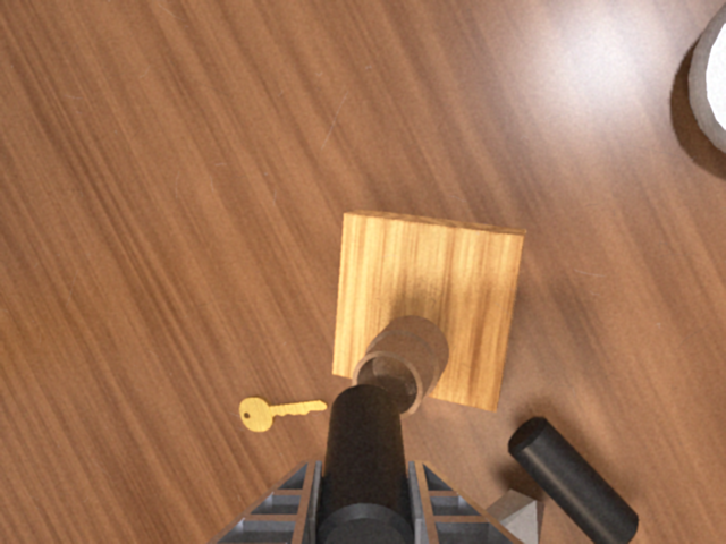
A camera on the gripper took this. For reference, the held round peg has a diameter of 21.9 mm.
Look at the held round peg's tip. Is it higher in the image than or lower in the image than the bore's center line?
Higher

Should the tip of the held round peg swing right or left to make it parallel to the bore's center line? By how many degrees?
19° right

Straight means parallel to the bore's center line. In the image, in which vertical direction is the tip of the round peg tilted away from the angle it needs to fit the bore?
Up

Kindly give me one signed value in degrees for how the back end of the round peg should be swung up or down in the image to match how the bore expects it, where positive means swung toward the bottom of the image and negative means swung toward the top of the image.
-4°
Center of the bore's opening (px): [386, 386]
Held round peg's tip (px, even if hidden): [365, 411]
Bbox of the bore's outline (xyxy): [356, 356, 417, 415]
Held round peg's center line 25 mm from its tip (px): [365, 460]
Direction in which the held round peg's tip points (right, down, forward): [0.02, -0.29, 0.96]
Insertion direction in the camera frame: [0.35, -0.20, 0.92]
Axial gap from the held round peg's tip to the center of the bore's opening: 23.1 mm
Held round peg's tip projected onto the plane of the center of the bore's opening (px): [386, 383]
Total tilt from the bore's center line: 20°
